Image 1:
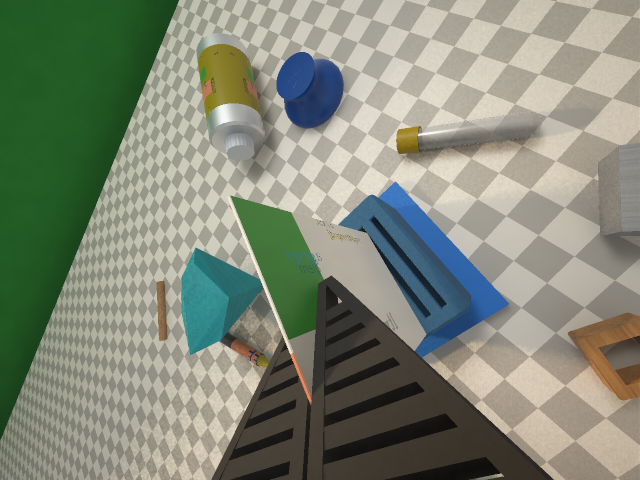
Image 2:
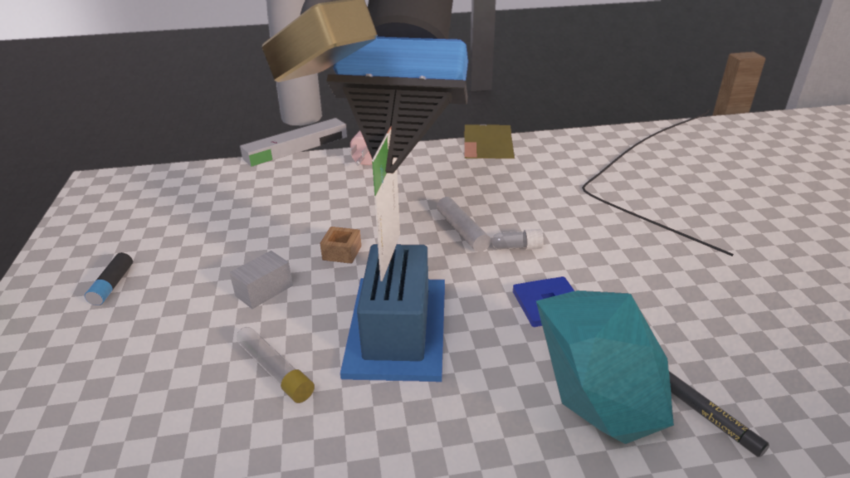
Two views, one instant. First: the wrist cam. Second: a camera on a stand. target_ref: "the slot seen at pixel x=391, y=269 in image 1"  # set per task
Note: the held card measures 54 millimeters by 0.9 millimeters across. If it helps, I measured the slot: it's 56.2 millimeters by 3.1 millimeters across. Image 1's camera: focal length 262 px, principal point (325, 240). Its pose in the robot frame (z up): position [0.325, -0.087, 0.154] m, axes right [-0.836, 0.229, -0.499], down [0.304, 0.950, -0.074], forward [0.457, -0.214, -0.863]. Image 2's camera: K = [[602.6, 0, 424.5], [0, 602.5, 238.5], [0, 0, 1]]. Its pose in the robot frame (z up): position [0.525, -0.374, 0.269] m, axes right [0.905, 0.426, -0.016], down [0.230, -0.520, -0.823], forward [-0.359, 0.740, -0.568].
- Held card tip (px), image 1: (394, 280)
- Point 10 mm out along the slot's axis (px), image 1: (385, 269)
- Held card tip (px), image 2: (390, 256)
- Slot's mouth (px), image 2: (390, 272)
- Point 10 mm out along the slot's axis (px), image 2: (389, 261)
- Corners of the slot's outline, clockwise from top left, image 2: (391, 248), (396, 248), (388, 299), (383, 299)
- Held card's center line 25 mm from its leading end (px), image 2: (389, 225)
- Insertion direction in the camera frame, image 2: [0.02, 0.82, 0.57]
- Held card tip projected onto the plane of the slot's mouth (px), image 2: (391, 267)
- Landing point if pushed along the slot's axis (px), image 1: (399, 279)
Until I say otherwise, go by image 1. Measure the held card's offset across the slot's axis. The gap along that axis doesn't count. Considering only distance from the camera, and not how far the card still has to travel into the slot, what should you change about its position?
Move it farther from the camera
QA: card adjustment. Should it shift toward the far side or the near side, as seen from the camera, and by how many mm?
Far side, 2.8 mm
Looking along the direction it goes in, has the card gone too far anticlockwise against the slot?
No
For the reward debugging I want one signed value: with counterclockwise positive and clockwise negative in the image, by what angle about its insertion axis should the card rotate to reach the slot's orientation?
8°
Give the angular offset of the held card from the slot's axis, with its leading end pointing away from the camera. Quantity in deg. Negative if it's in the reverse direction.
0
